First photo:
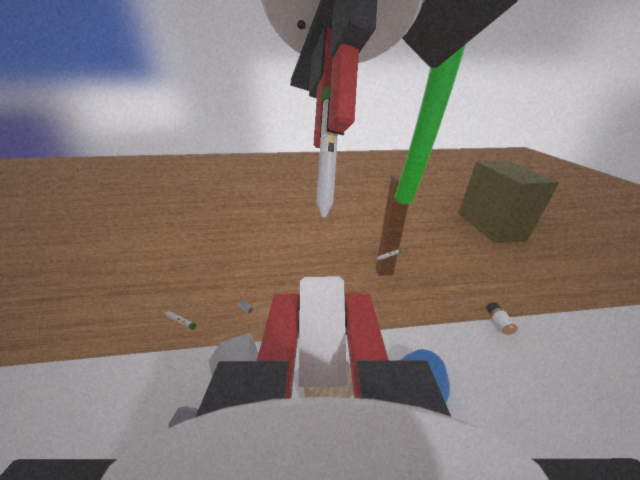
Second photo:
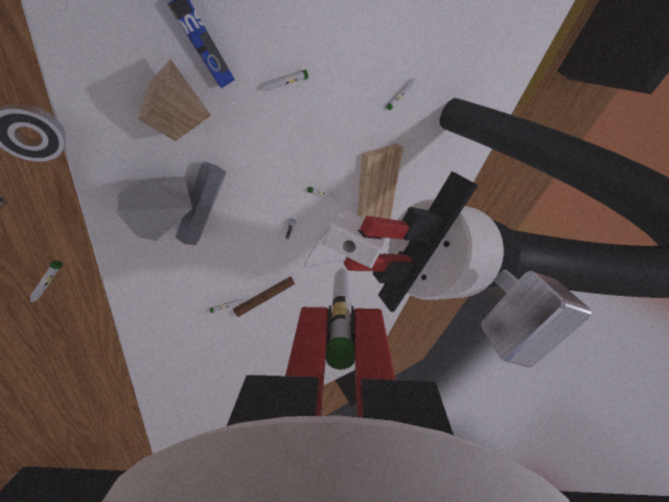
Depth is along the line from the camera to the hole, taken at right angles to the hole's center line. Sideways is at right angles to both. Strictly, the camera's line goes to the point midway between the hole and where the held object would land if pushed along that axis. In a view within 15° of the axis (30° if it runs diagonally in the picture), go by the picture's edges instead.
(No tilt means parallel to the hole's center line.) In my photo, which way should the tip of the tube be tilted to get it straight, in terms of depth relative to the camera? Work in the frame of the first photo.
Toward the camera
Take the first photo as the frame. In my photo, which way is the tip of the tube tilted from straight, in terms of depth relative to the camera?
Away from the camera
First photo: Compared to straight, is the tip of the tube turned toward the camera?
No
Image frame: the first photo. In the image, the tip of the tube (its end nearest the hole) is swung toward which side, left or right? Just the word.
left
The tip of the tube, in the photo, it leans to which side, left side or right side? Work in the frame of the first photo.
left
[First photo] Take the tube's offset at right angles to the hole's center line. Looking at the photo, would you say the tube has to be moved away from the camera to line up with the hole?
Yes
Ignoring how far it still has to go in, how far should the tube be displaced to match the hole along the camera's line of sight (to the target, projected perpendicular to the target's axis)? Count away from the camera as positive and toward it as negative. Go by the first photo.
+3 mm
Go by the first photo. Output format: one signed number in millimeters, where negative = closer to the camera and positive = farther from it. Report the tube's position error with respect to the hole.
-3
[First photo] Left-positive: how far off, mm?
-1 mm
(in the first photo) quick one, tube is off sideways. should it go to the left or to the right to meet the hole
to the left
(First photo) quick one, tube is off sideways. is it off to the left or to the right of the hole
to the right
